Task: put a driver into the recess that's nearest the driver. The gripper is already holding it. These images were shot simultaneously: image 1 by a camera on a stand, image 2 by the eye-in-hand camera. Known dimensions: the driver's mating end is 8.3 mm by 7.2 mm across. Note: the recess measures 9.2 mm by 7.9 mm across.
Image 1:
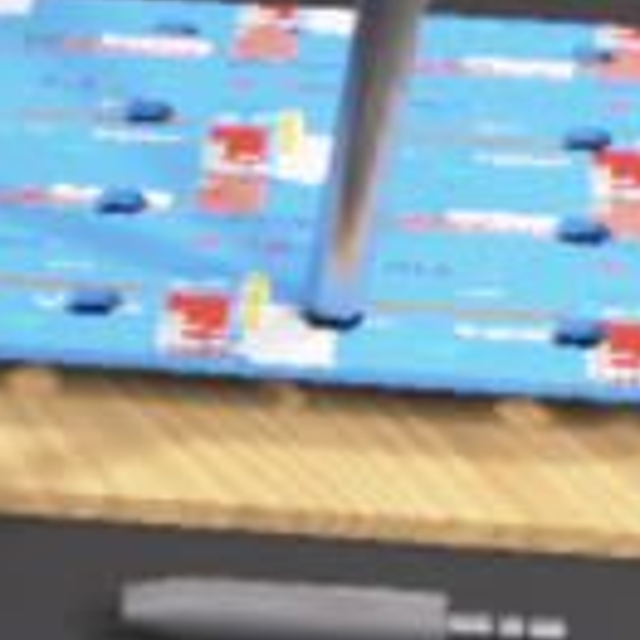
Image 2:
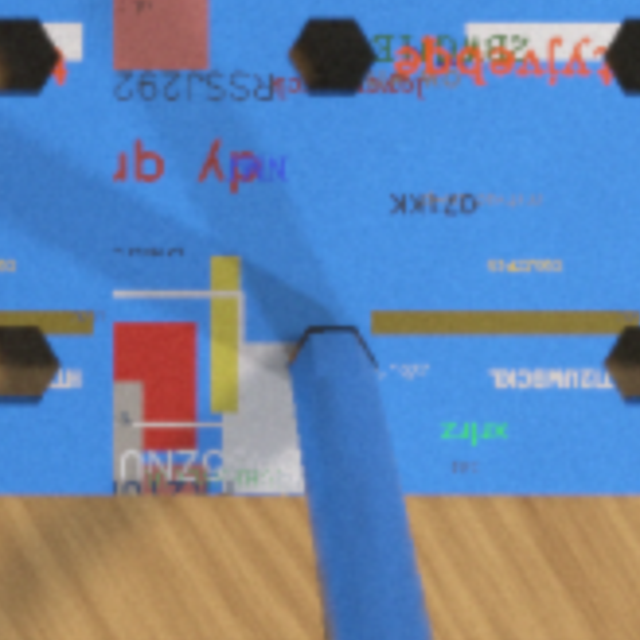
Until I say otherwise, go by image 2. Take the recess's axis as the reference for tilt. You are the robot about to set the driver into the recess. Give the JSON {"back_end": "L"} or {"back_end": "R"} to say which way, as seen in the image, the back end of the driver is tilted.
{"back_end": "R"}

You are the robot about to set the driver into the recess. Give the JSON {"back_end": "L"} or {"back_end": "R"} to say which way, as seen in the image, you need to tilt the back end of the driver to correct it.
{"back_end": "L"}

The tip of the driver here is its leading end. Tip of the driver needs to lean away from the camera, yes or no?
Yes

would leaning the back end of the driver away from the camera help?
no
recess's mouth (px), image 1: [332, 317]
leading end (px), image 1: [333, 303]
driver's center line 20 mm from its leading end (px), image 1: [359, 171]
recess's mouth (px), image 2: [331, 365]
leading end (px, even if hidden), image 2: [331, 364]
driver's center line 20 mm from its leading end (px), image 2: [349, 469]
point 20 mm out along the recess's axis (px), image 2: [321, 445]
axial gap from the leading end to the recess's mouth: 1.7 mm
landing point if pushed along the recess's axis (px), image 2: [332, 358]
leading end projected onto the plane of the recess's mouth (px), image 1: [333, 314]
